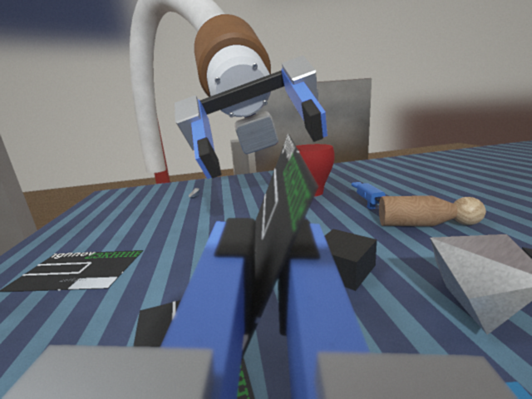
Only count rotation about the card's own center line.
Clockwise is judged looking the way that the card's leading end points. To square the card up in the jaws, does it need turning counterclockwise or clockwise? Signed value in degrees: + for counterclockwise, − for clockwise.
19

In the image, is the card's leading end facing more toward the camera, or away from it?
Away
